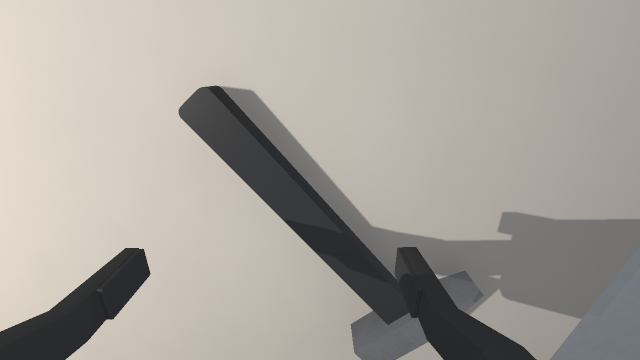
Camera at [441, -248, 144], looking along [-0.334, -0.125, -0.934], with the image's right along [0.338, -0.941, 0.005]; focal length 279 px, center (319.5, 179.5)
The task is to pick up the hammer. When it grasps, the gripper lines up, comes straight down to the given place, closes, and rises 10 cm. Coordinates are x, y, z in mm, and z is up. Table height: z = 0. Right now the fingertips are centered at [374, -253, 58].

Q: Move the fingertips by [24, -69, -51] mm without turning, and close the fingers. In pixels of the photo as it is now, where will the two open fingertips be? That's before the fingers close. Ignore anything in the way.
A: [337, 201] and [505, 201]

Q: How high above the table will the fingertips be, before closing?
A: 8 mm

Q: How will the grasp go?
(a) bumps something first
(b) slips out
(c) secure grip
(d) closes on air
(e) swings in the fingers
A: a

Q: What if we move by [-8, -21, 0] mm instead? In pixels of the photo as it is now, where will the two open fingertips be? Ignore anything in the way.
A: [201, 293] and [436, 291]

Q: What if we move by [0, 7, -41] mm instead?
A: [179, 206] and [361, 205]
